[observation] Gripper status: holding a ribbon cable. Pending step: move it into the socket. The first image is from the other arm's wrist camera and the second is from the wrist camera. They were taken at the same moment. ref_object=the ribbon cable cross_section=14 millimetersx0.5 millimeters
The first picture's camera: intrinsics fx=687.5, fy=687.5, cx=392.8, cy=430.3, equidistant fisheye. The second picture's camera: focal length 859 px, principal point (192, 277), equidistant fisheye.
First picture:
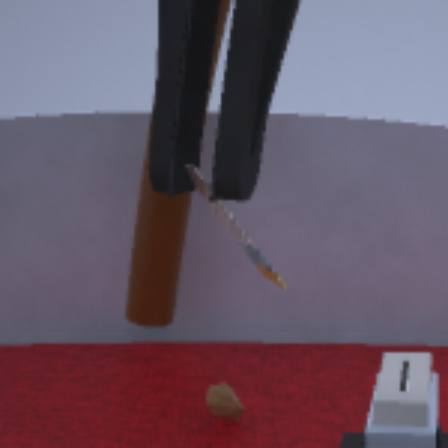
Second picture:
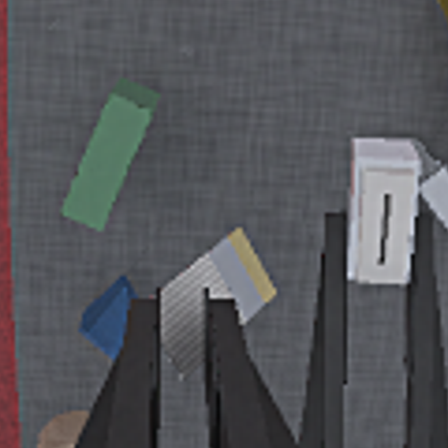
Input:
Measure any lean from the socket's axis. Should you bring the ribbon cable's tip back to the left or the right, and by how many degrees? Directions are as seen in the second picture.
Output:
The left, 29°
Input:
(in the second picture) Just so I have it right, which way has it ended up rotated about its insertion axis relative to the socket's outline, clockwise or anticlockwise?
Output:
Anticlockwise
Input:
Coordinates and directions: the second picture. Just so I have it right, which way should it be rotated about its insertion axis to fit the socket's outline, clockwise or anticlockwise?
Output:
Clockwise
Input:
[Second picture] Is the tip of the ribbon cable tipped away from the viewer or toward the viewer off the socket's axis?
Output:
Toward
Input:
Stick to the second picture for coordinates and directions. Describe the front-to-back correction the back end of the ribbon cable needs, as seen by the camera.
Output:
Leaning toward the camera
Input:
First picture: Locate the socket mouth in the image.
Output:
(404, 375)
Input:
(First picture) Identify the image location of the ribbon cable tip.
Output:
(275, 282)
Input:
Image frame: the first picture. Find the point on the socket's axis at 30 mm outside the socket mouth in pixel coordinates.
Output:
(403, 225)
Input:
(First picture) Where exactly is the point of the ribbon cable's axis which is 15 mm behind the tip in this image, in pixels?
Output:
(229, 221)
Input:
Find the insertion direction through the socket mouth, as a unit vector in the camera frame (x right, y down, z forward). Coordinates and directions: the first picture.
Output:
[0.01, 0.87, 0.49]
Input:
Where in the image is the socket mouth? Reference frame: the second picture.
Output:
(385, 230)
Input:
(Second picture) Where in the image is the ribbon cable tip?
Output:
(257, 260)
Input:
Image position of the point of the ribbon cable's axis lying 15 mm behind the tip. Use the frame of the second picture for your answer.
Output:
(209, 302)
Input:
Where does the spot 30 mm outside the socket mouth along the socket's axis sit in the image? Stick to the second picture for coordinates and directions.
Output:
(396, 288)
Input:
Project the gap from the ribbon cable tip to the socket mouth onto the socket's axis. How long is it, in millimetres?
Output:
19.3 mm
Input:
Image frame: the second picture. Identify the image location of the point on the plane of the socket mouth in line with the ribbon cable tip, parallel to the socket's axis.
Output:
(264, 225)
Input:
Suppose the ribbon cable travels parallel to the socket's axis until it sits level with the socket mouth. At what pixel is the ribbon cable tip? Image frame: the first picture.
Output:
(283, 374)
